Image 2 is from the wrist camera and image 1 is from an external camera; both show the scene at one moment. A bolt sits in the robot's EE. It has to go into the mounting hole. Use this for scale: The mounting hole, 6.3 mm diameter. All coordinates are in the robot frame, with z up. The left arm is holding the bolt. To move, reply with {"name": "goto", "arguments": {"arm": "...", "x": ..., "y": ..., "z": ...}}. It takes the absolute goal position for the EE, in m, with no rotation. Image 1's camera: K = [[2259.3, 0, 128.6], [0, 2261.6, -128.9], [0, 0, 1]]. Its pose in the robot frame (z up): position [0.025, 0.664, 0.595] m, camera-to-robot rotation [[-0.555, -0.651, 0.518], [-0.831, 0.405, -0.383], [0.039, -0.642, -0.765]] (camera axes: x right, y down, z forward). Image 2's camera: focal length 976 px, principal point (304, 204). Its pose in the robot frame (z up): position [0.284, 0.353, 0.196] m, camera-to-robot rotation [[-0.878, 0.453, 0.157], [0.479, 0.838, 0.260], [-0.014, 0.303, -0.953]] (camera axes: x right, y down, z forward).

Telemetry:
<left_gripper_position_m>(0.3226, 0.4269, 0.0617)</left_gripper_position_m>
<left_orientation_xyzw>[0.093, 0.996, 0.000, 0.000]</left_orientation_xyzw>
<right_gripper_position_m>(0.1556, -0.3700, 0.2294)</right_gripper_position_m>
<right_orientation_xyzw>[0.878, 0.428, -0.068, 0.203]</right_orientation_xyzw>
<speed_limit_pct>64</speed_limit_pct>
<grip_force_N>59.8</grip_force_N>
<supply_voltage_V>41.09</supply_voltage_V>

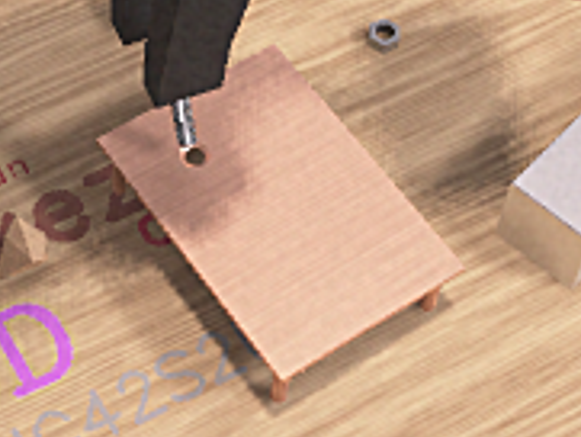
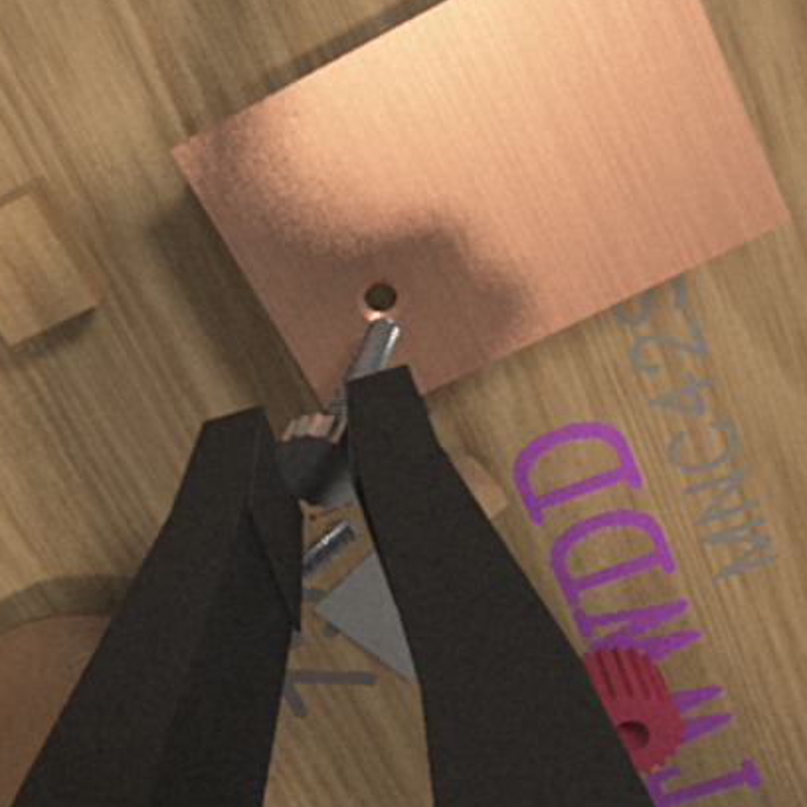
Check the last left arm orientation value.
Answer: [0.093, 0.996, 0.000, 0.000]
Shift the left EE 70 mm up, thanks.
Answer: {"name": "goto", "arguments": {"arm": "left", "x": 0.3226, "y": 0.4269, "z": 0.1317}}
